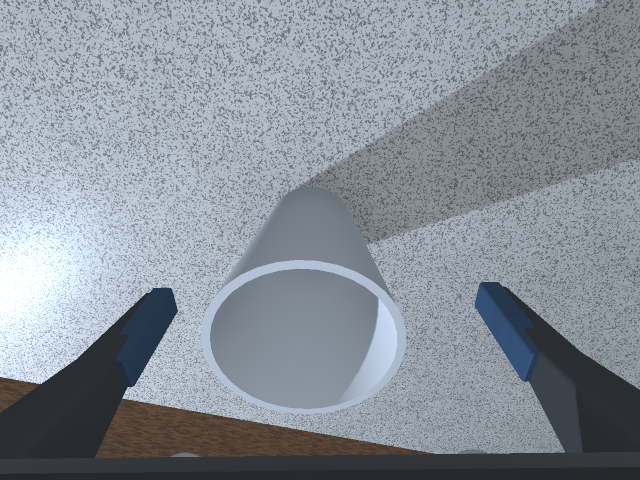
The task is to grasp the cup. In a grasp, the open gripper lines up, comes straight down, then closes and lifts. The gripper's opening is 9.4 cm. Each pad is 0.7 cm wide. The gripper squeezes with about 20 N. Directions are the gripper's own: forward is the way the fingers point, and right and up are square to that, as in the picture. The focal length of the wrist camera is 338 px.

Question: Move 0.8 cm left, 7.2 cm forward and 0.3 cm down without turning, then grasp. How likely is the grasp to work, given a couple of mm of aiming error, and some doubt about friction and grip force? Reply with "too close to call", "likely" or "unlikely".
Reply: too close to call
